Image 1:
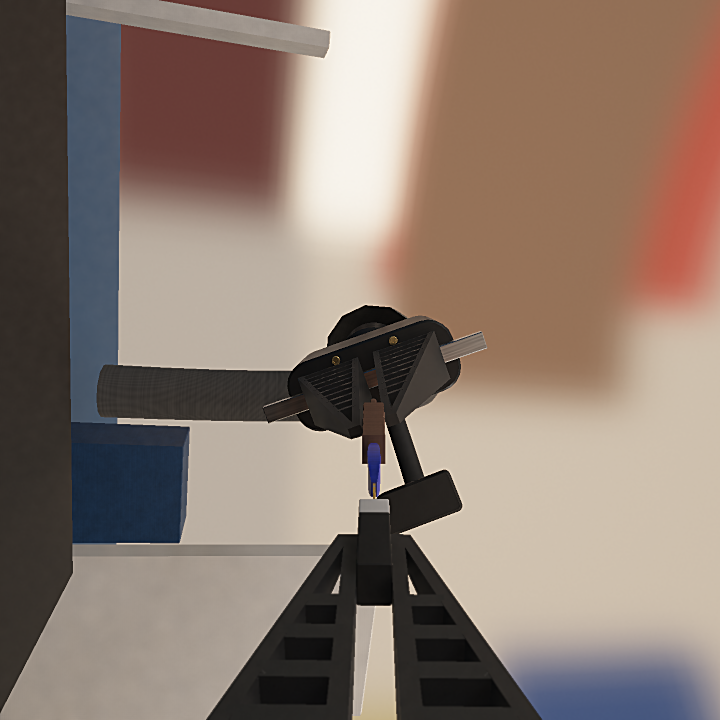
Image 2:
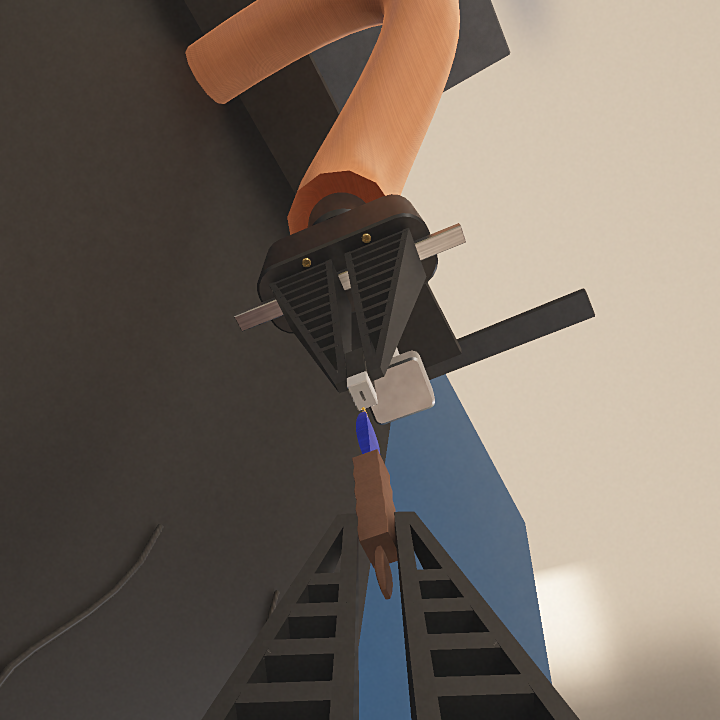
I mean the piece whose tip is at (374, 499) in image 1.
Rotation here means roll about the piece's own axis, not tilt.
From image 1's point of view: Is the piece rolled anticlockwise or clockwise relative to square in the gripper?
clockwise
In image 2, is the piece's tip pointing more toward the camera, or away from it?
away
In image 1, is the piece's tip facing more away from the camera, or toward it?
toward
